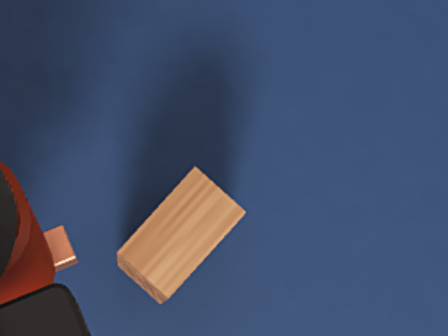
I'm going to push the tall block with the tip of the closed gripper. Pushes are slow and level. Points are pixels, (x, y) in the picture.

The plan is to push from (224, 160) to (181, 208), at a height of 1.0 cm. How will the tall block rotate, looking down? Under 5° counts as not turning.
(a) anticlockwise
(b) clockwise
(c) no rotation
a
